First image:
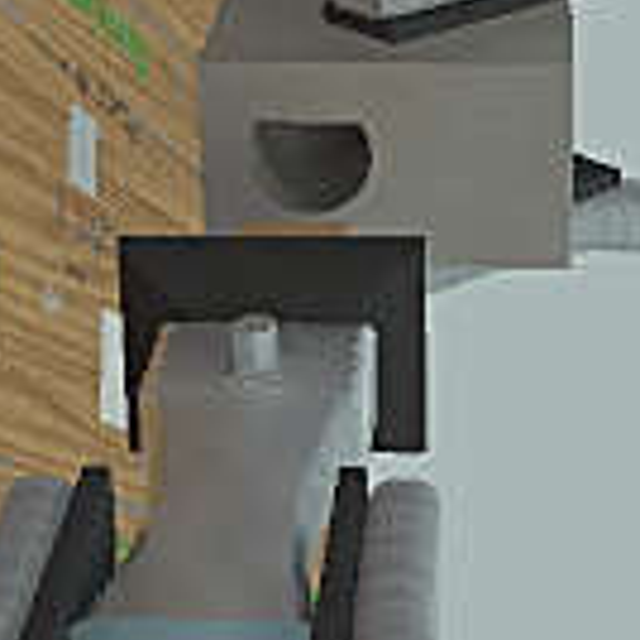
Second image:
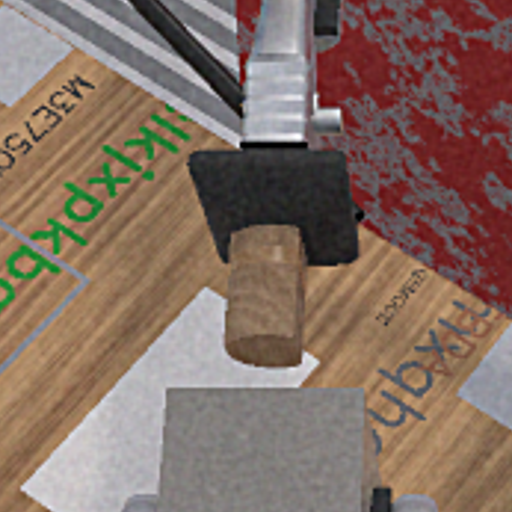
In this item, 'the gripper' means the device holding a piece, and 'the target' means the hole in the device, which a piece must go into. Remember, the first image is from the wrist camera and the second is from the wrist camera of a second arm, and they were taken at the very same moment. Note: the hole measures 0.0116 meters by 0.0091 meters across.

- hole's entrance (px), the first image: [309, 155]
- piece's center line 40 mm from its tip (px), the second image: [286, 65]
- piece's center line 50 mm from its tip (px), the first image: [229, 531]
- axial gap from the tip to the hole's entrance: 13.8 mm
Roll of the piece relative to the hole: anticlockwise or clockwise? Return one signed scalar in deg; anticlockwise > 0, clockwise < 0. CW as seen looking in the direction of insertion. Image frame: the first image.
0
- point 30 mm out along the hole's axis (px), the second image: [311, 229]
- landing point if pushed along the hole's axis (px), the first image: [310, 197]
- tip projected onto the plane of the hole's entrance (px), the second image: [265, 461]
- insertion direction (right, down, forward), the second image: [0.00, 0.93, -0.38]
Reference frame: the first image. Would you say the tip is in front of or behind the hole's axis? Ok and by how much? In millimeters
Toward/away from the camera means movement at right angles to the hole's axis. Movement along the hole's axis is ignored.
behind, 4.0 mm
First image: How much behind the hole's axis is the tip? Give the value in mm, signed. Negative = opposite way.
4.0
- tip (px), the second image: [271, 351]
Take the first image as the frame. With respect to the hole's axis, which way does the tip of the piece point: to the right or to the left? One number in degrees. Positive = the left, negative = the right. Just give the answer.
0
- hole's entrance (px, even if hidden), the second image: [300, 461]
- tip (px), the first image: [296, 254]
